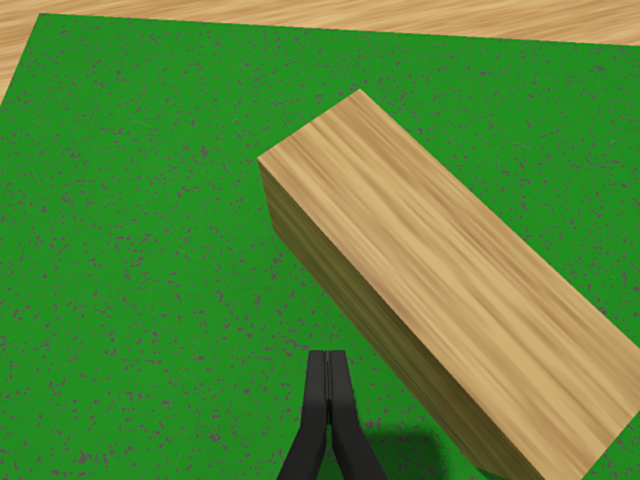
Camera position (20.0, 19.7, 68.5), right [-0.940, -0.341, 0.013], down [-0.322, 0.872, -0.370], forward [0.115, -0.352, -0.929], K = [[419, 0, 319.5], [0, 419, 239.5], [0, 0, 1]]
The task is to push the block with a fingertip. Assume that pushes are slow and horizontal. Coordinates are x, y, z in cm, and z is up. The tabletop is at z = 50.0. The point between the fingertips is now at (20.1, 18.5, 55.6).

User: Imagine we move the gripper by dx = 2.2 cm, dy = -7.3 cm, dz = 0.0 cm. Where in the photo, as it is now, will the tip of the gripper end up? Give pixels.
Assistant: (337, 147)

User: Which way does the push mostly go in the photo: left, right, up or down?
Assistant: up

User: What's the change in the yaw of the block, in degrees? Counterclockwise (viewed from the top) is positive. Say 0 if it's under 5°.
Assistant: -22

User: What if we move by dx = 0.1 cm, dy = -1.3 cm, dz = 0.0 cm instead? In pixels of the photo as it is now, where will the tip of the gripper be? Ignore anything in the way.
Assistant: (338, 321)

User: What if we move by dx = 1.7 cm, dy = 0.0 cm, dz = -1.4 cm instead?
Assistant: (278, 348)

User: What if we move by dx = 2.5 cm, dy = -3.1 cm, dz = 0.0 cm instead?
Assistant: (287, 245)

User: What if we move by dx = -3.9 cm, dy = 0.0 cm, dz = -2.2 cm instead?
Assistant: (435, 411)

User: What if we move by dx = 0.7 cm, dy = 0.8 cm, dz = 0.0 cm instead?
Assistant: (295, 380)

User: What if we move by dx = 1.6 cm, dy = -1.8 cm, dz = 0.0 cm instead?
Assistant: (298, 291)
